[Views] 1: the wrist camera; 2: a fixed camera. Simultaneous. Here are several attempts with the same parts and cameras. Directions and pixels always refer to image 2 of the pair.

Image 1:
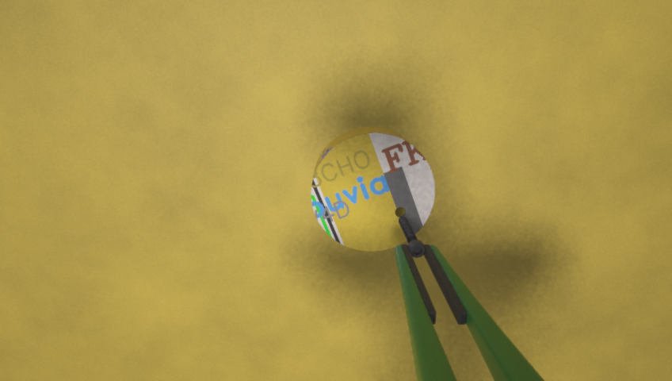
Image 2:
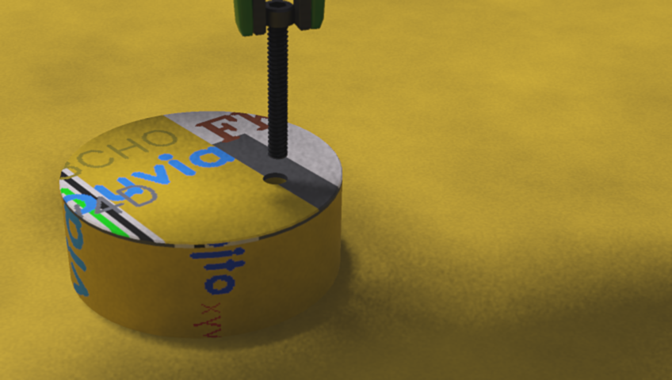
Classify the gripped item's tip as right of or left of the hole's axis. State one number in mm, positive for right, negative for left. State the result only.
0.5

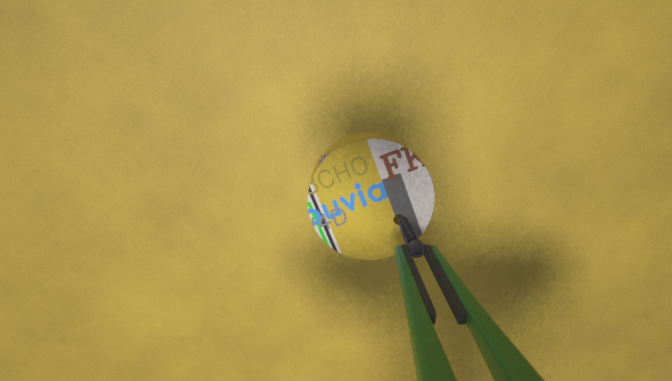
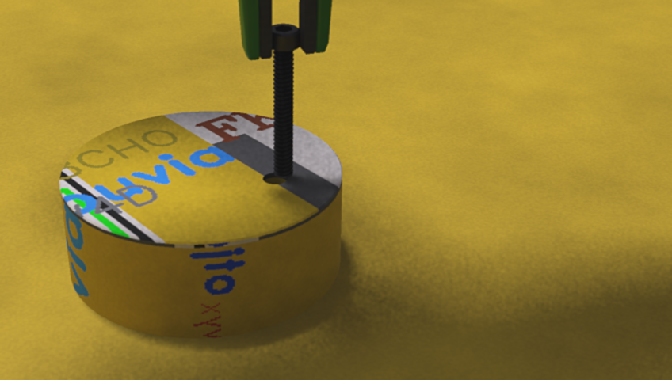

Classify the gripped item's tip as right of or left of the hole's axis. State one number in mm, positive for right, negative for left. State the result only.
1.6

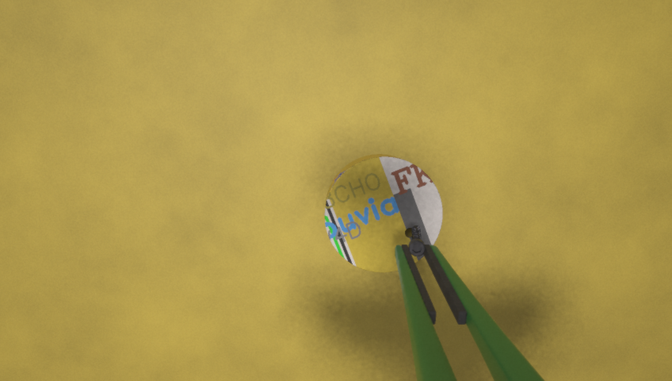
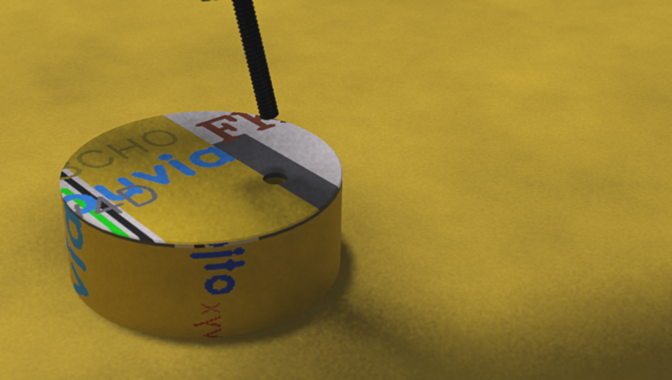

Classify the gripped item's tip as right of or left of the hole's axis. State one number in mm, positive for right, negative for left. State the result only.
-1.0
